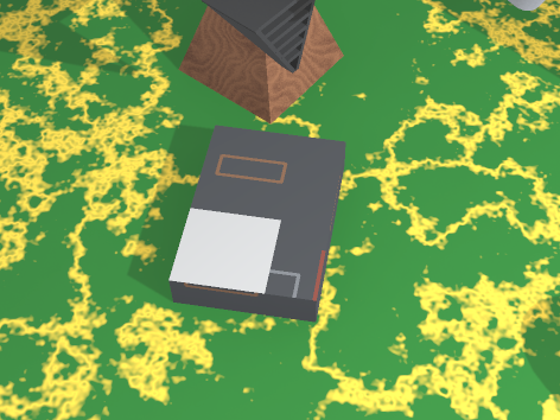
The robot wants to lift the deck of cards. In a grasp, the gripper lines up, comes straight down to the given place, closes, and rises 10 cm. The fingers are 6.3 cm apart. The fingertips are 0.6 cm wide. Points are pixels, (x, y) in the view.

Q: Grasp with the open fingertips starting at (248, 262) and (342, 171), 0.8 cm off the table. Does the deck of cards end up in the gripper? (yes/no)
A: no
